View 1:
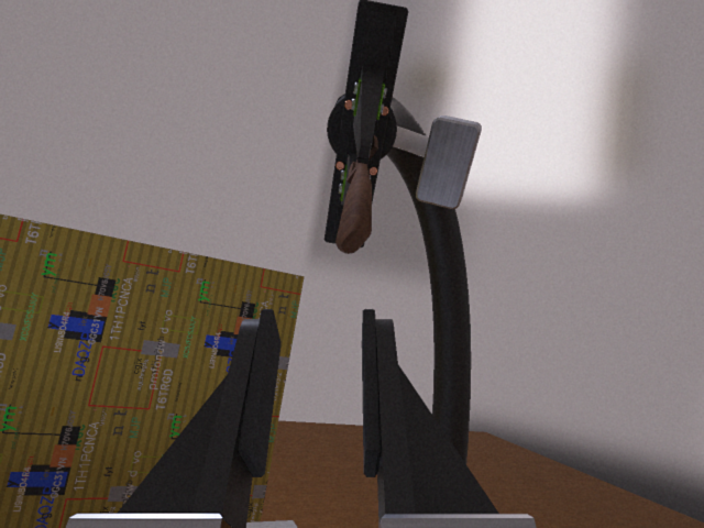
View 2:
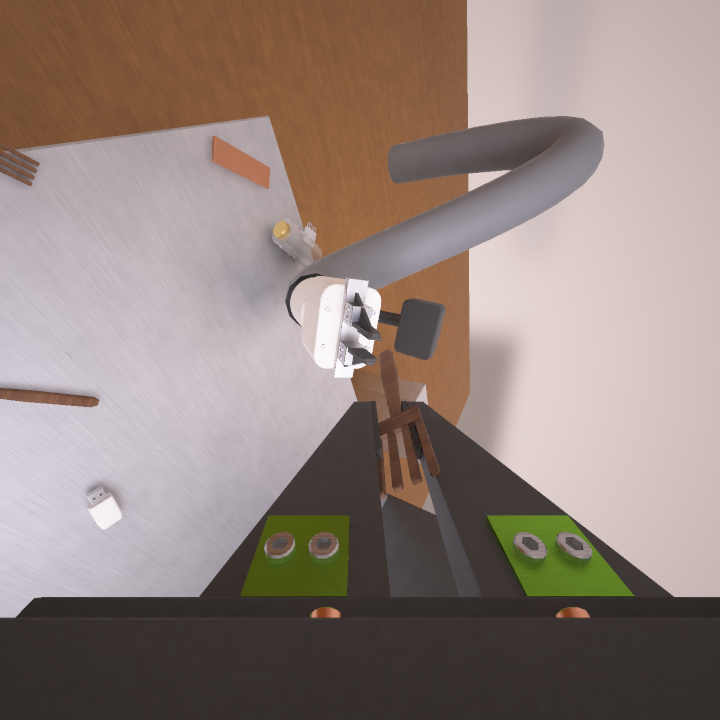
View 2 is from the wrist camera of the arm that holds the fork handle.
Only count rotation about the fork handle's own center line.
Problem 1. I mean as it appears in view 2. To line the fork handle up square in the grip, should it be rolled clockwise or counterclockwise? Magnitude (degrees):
clockwise, 29°
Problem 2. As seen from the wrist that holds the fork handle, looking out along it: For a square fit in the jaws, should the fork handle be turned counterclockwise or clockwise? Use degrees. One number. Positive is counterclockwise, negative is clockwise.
-29
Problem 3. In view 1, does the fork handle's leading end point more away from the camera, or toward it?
toward
